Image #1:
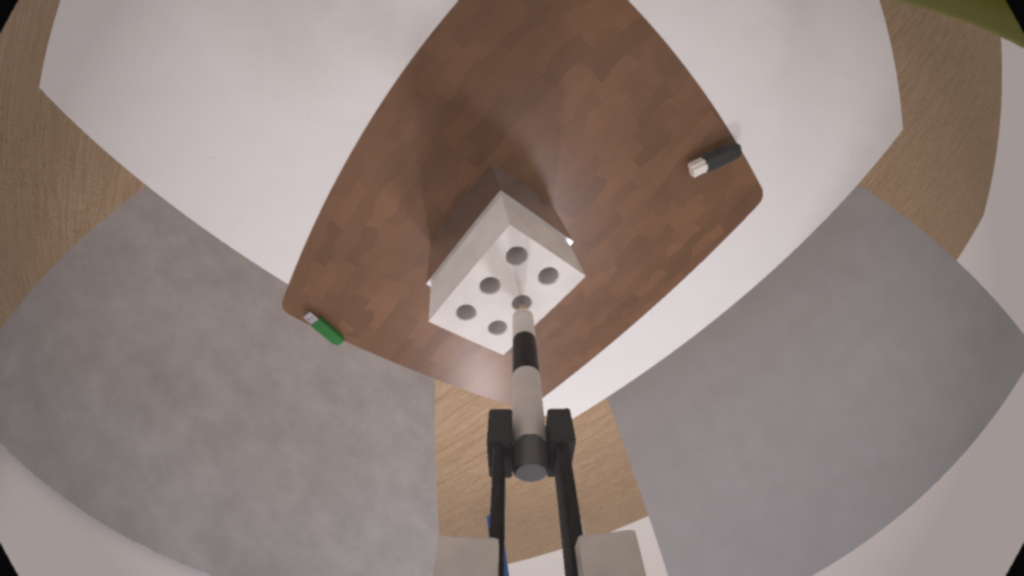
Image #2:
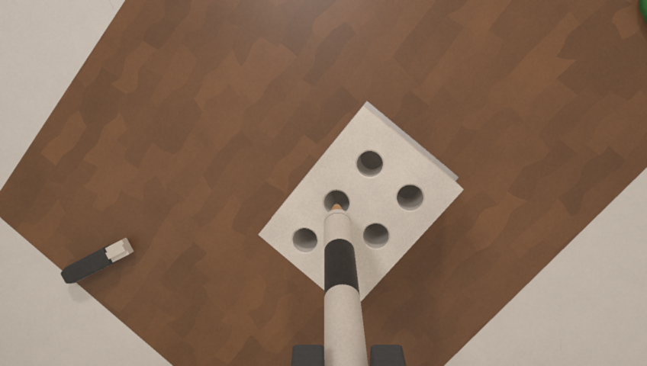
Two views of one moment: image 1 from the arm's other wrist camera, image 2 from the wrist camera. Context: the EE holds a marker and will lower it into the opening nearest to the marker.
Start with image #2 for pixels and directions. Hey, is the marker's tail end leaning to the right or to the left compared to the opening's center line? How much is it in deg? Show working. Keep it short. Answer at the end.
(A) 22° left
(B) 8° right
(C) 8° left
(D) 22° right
Leading end at (336, 203)
50 mm back along its center line: (340, 262)
If it were straight, that would be at (320, 229)
The difference has a component of 18.6 px to the right
At about 2.75 px/mm, that's 18.6 / 2.75 = 6.8 mm
Its tail end leans asin(6.8 / 50) = 8° that way, so its leading end points to the left
Answer: B

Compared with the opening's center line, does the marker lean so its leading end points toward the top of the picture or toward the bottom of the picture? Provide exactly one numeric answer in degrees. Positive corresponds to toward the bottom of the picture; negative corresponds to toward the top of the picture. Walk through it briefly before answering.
Leading end at (336, 203)
50 mm back along its center line: (340, 262)
If it were straight, that would be at (320, 229)
The difference has a component of 34.2 px toward the bottom of the picture
At about 2.68 px/mm, that's 34.2 / 2.68 = 12.8 mm
Its tail end leans asin(12.8 / 50) = 15° that way, so its leading end points toward the top of the picture
Answer: -15

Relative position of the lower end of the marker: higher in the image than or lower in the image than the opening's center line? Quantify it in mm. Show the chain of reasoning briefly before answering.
Leading end at (336, 203), opening at (336, 203)
Gap along the axis ≈ 0.3 mm
Pushed straight in, it lands at (336, 203)
Its miss has a component of 0.1 px toward the top of the picture
Scale that way ≈ 2.11 px/mm
Offset = 0.1 / 2.11 = 0.0 mm
Answer: 0.0 mm
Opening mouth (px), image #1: (522, 303)
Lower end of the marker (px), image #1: (522, 303)
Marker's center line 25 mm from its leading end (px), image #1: (523, 324)
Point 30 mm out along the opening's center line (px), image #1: (531, 339)
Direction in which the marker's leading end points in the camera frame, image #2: [0.00, -0.39, 0.92]
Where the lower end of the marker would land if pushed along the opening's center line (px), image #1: (521, 303)
